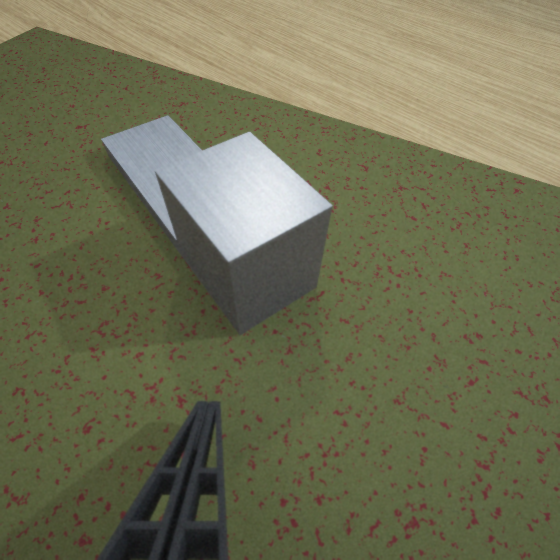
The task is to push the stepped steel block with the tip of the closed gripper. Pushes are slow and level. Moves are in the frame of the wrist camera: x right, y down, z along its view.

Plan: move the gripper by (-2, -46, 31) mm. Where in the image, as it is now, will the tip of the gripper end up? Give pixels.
(218, 269)

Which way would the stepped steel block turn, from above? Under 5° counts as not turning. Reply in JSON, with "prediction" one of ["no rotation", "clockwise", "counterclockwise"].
{"prediction": "counterclockwise"}

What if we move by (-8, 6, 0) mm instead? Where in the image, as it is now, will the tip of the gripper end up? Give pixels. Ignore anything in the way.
(184, 424)
